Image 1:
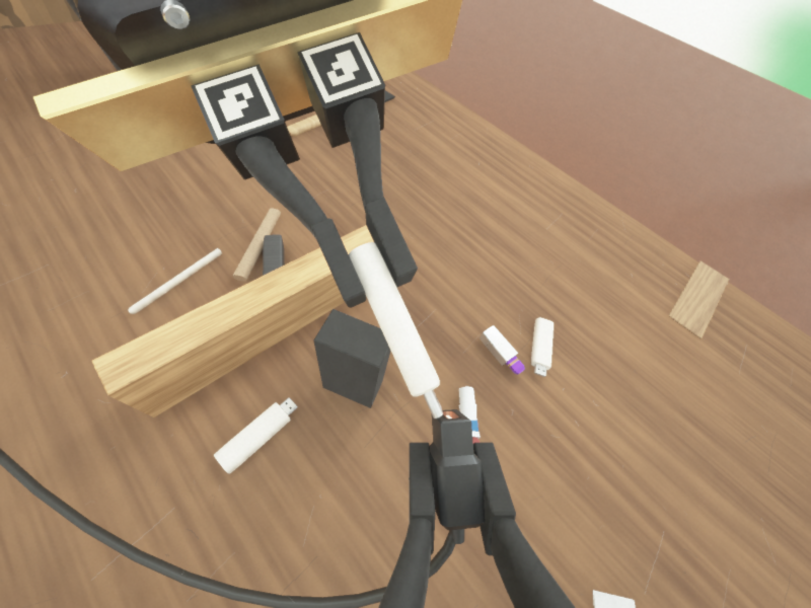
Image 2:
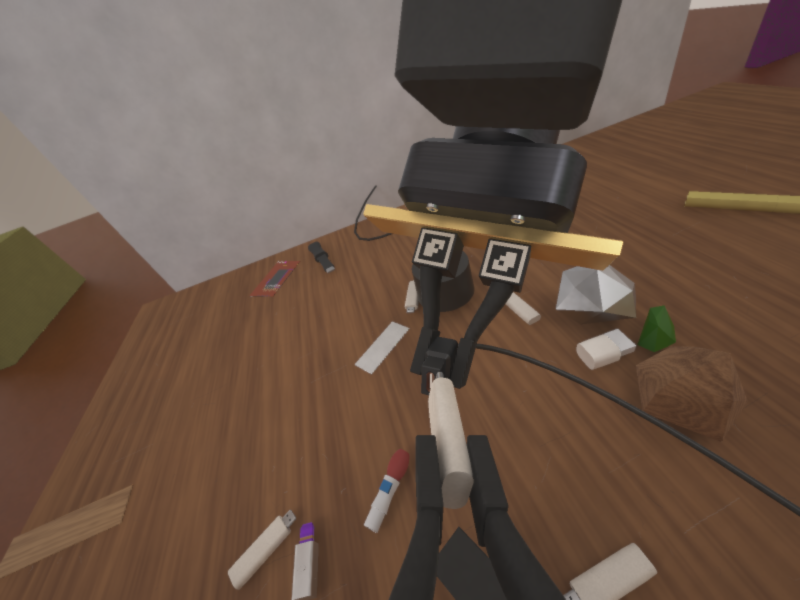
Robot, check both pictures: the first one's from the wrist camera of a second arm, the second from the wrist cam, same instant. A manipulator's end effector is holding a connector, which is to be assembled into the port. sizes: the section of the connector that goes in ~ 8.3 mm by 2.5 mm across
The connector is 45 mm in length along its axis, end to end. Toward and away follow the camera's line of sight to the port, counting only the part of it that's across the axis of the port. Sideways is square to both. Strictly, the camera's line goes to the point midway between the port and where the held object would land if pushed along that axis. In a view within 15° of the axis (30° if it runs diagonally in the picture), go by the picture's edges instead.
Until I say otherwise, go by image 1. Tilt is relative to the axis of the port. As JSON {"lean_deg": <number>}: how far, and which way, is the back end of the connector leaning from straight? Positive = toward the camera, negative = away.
{"lean_deg": 4}
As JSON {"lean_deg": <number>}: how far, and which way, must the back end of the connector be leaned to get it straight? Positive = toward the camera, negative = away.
{"lean_deg": -4}
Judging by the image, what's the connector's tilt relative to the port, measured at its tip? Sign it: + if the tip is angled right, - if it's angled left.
22°
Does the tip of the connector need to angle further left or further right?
Further left
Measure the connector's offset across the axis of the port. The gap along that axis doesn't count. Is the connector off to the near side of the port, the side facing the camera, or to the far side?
near
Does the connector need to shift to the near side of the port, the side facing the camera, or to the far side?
far
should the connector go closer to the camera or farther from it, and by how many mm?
farther from the camera, 3.0 mm
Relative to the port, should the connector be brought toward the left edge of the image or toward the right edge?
It should be brought toward the right edge.
